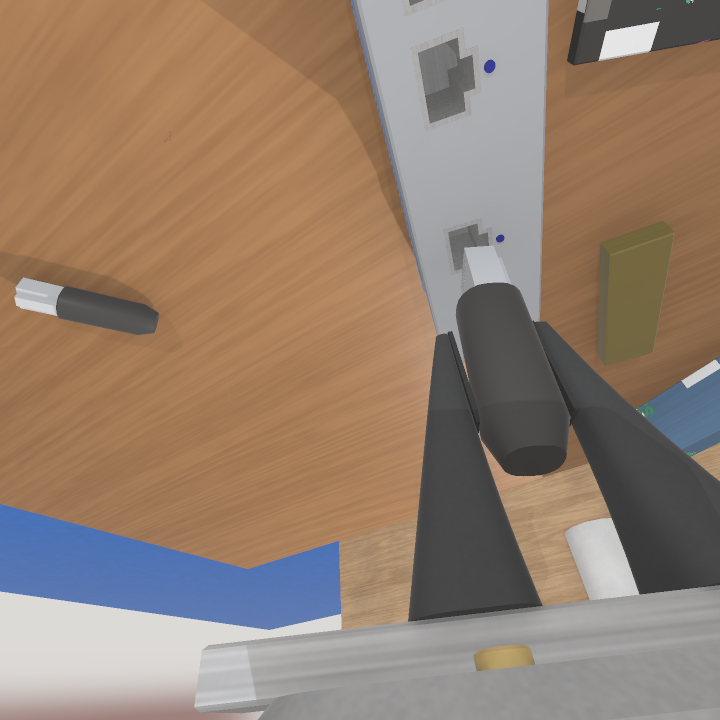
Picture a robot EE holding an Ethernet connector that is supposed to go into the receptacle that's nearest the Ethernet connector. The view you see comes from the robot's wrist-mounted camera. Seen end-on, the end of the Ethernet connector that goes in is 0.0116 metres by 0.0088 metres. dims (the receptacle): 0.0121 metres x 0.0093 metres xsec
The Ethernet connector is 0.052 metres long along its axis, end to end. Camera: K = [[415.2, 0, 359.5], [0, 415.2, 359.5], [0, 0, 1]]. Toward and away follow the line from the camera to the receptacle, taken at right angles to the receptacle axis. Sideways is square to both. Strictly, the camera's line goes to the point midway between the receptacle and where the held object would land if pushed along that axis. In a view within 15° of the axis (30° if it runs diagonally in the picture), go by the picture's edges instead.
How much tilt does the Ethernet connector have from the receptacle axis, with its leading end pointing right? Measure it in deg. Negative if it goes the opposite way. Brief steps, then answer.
Leading end at [476, 267]
50 mm back along its center line: [530, 449]
If it were straight, that would be at [554, 454]
The difference has a component of 20.4 px left
At about 6.67 px/mm, that's 20.4 / 6.67 = 3.1 mm
Its tail end leans asin(3.1 / 50) = 4° that way, so its leading end points right
So: 4

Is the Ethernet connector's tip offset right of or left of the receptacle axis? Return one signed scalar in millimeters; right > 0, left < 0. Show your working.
Leading end at [476, 267], receptacle at [465, 248]
Gap along the axis ≈ 7.3 mm
Pushed straight in, it lands at [468, 250]
Its miss has a component of 2.4 px right
Scale that way ≈ 4.21 px/mm
Offset = 2.4 / 4.21 = 0.6 mm
So: 0.6

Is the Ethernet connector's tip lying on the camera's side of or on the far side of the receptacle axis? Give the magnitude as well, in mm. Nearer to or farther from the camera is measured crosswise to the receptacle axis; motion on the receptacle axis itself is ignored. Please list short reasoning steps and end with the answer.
Leading end at [476, 267], receptacle at [465, 248]
Gap along the axis ≈ 7.3 mm
Pushed straight in, it lands at [468, 250]
Its miss has a component of 3.1 px away from the camera
Scale that way ≈ 3.18 px/mm
Offset = 3.1 / 3.18 = 1.0 mm
So: far side, 1.0 mm

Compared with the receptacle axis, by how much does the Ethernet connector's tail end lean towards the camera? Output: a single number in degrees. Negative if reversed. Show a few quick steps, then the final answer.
If it were straight, the Ethernet connector would be seen about 40° from end-on
It's seen about 36° from end-on
Its tail end leans 40 - 36 = 4° towards the camera, so its leading end points away from the camera
So: 4

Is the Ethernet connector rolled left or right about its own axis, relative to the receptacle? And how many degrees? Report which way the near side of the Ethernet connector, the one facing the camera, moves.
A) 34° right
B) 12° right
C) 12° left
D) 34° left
B

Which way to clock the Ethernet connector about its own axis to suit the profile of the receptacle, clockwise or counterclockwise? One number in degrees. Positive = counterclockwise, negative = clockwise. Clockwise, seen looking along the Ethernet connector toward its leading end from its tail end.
12

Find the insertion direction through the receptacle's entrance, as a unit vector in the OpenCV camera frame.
[-0.07, -0.75, 0.66]

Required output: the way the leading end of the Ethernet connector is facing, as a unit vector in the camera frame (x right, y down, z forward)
[0.02, -0.72, 0.69]

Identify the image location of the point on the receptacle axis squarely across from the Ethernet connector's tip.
[472, 265]

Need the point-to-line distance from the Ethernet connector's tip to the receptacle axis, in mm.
1.1 mm
